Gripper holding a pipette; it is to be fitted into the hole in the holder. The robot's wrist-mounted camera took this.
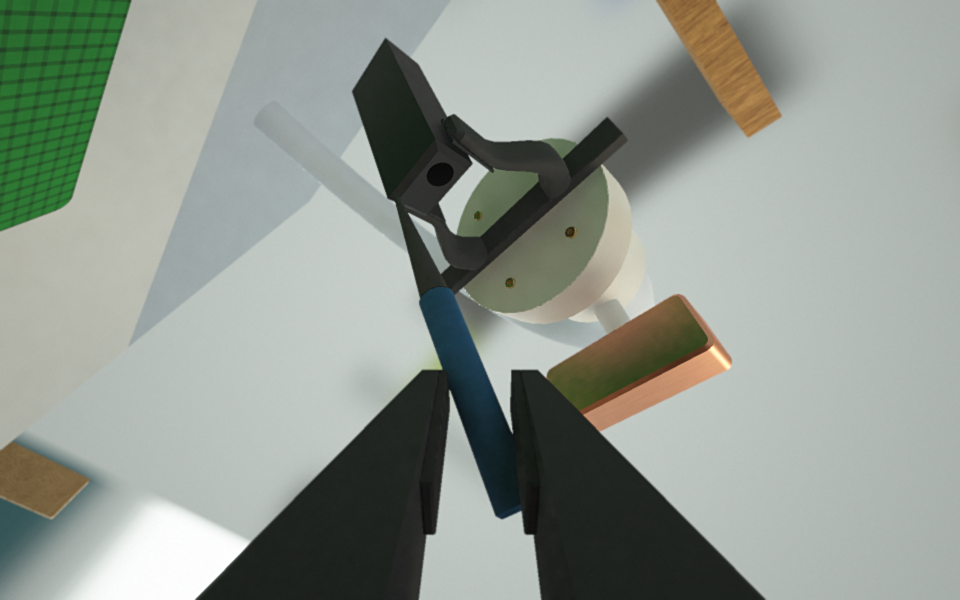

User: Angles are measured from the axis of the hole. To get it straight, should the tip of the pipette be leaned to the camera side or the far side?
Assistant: Lean it 2° to the far side.

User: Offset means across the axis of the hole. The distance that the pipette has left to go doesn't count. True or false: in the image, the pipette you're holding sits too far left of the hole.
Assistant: True

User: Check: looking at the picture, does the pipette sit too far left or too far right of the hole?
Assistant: Too far left
